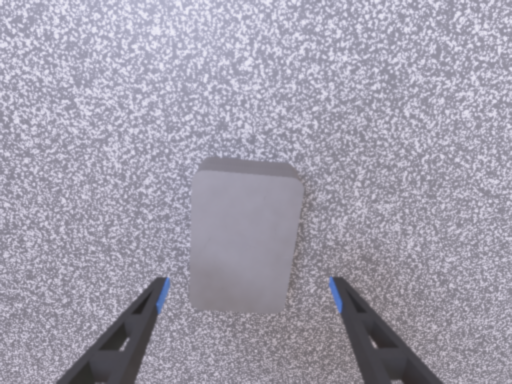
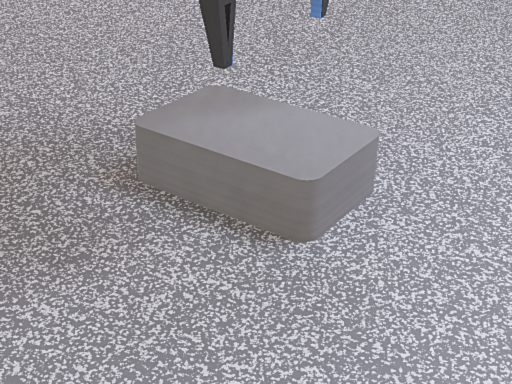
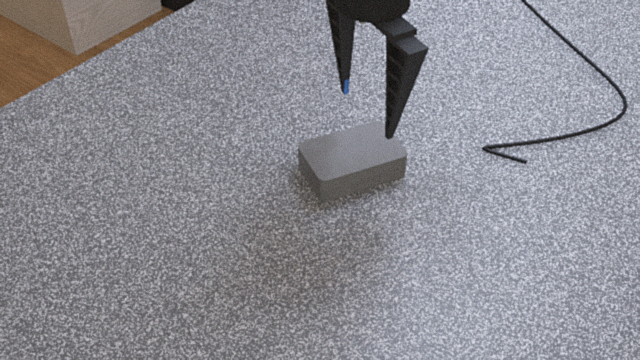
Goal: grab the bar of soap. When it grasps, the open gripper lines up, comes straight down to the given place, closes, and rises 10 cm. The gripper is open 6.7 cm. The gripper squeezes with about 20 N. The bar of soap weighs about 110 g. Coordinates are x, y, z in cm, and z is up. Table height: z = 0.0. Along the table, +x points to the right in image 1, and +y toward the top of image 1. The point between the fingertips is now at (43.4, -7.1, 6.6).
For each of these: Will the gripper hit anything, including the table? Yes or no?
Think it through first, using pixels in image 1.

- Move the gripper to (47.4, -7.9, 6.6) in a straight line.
Path of the gripper's tip: (250, 281) to (342, 296)
Height above the table: 6.6 cm to 6.6 cm
Nothing is in the way.
Answer: No
